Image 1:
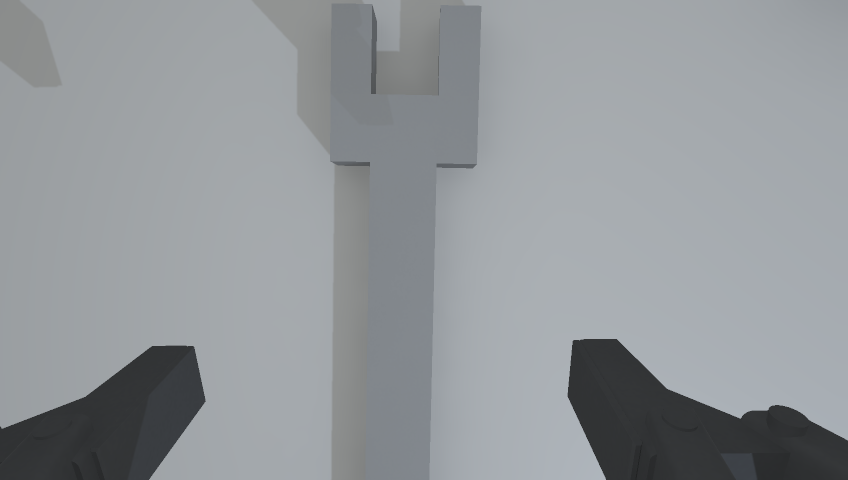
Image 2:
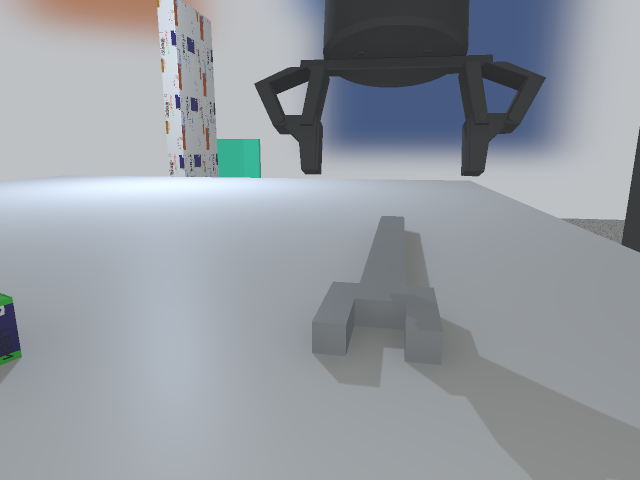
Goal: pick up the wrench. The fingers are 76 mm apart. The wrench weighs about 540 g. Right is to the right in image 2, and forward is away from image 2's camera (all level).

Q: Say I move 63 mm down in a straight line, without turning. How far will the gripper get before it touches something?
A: About 58 mm
